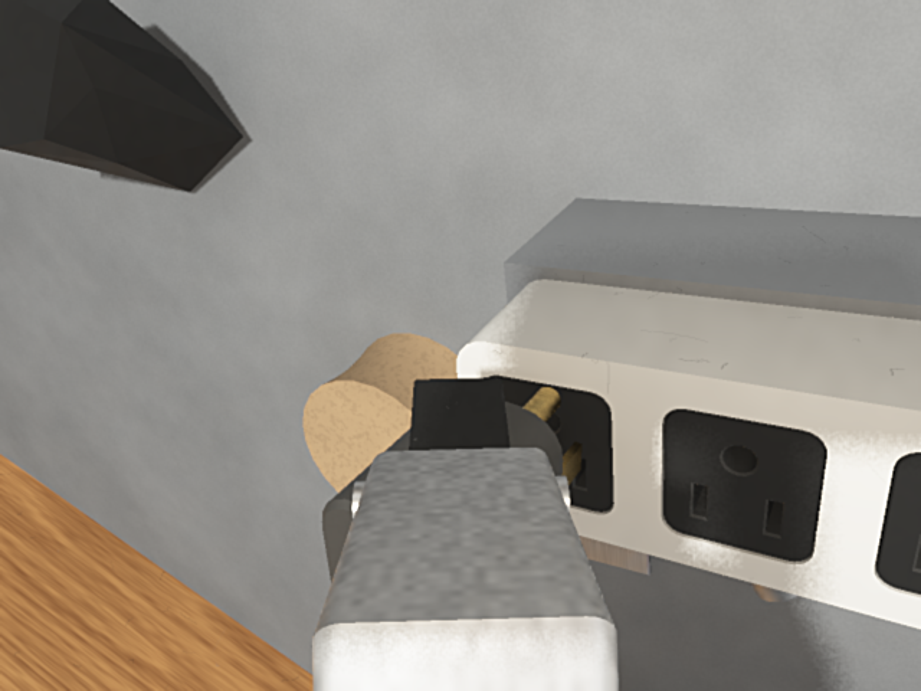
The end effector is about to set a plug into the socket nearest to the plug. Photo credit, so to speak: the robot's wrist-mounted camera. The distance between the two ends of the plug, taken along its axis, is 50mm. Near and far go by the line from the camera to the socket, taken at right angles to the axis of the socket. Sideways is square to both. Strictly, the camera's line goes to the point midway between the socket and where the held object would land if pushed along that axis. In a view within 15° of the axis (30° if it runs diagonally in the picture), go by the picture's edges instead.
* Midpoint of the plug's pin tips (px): (549,422)
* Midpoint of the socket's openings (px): (547,445)
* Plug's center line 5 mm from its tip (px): (537,436)
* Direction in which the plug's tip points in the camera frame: [0.54, -0.45, 0.71]
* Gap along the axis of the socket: 1.9 mm
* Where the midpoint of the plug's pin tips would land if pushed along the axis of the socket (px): (553,416)
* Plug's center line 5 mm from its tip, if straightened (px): (538,437)

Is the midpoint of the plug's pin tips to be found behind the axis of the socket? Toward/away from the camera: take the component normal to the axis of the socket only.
No

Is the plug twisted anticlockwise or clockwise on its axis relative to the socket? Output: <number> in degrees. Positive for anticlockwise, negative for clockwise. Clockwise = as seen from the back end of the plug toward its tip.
-6

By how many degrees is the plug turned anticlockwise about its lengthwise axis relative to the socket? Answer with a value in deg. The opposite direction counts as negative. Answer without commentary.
-6
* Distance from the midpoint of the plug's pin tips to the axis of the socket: 7.4 mm
